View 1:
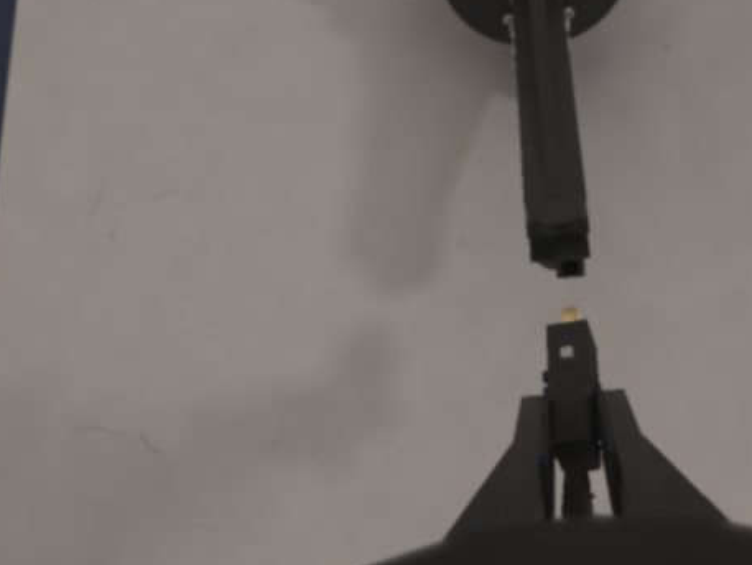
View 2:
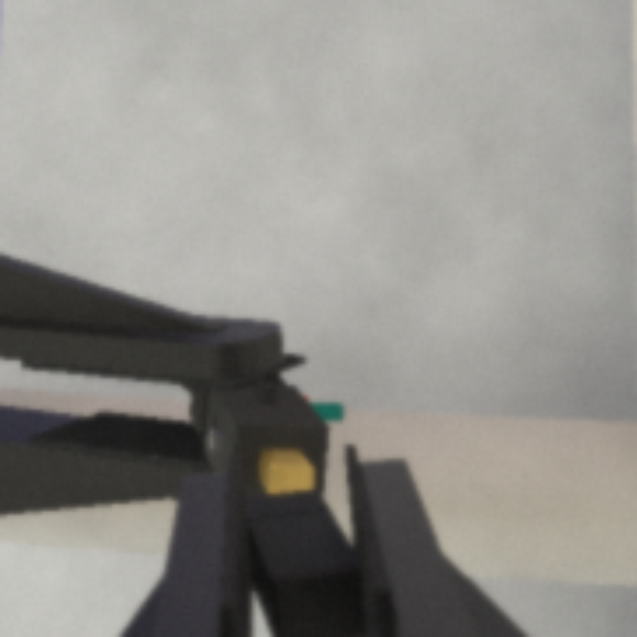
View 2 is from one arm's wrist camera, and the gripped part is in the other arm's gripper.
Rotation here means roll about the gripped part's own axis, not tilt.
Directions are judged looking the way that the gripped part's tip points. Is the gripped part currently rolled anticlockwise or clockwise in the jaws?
Anticlockwise

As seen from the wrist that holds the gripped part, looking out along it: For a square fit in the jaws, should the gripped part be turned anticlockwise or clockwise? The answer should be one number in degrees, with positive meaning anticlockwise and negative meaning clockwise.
-10

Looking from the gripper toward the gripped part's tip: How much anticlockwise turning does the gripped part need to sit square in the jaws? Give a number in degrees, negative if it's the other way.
-10

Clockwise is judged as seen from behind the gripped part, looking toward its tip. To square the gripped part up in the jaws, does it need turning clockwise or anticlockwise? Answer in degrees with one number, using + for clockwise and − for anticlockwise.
+10
